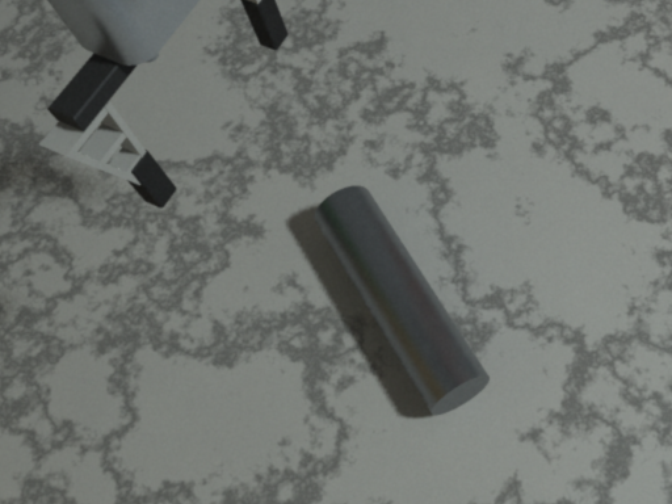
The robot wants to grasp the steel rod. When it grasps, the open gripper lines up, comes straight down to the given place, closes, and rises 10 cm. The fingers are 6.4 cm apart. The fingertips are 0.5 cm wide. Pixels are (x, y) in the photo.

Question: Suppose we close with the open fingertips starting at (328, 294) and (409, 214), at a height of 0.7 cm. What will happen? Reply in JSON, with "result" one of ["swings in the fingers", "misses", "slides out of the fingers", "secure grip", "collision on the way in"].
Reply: {"result": "swings in the fingers"}
